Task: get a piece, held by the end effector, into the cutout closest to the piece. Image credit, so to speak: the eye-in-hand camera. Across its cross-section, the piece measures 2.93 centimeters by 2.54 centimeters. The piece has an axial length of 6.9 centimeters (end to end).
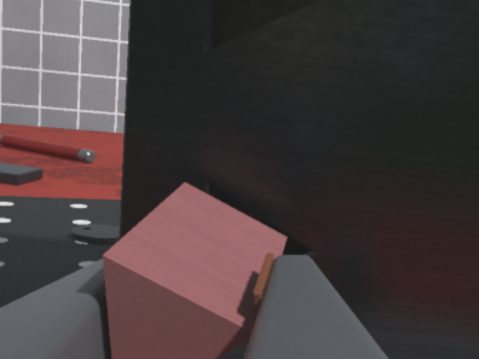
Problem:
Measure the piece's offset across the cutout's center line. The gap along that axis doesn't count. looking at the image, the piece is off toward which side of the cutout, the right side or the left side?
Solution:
the left side
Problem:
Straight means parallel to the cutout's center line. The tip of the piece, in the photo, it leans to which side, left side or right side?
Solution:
right
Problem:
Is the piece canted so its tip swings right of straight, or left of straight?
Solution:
Right
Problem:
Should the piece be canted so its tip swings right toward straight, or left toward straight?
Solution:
Left
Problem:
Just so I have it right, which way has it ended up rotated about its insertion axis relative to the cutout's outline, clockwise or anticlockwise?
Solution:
Anticlockwise
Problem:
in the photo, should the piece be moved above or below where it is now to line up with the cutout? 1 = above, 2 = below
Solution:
2
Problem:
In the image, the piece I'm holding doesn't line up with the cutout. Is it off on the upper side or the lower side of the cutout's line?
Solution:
upper
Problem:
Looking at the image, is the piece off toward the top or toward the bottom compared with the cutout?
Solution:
It's off toward the top of the image.
